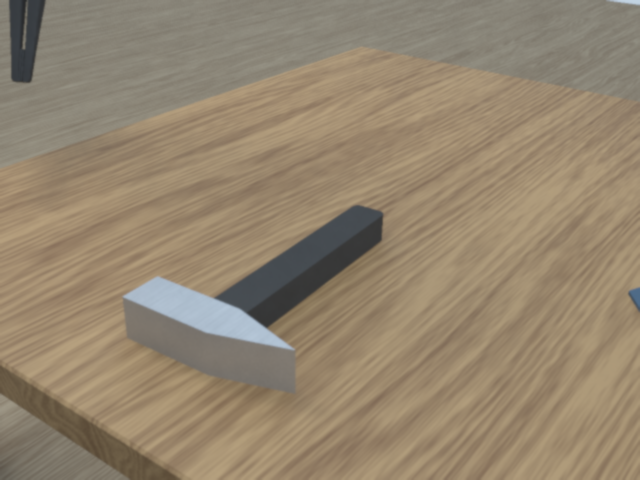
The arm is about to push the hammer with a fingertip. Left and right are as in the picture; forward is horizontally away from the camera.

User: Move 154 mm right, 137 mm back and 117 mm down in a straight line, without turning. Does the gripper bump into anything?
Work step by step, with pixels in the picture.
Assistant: Path of the gripper's tip: (21, 82) to (228, 337)
Height above the table: 137 mm to 20 mm
After 212 mm, a finger hits the hammer at (206, 306).
Answer: Yes.
